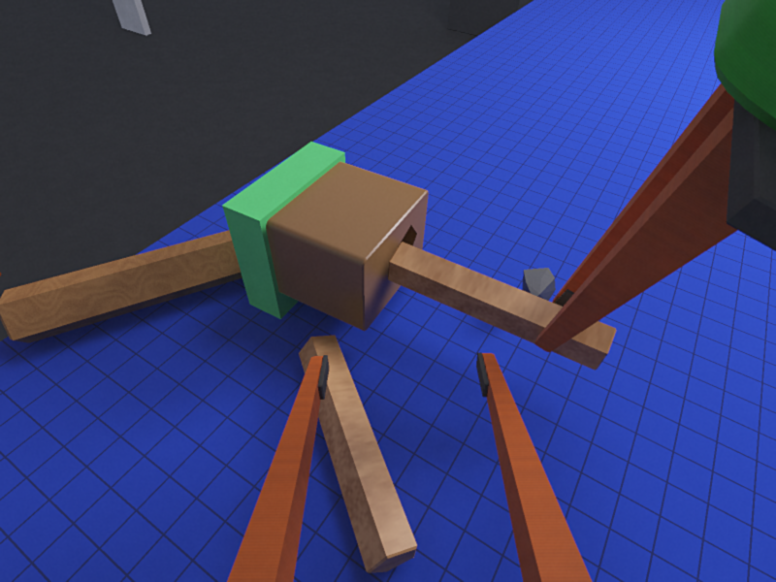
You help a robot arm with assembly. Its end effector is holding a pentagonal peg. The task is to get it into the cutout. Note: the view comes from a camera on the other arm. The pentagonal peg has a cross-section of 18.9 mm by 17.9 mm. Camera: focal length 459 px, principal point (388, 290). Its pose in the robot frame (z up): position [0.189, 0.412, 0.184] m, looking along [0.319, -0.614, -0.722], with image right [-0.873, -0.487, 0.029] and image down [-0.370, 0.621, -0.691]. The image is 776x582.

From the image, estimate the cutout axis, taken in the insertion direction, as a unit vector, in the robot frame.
[1.00, 0.00, 0.00]
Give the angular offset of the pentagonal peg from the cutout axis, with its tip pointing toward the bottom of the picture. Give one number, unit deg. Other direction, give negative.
-1.1
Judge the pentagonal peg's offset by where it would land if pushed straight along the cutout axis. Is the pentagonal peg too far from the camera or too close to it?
Too close to the camera, by 7.6 mm.
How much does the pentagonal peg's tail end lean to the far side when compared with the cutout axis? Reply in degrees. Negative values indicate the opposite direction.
1.2
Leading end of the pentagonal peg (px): (396, 260)
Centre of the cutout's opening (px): (406, 246)
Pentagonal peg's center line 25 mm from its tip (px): (445, 280)
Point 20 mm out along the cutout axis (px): (444, 261)
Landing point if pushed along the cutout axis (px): (395, 260)
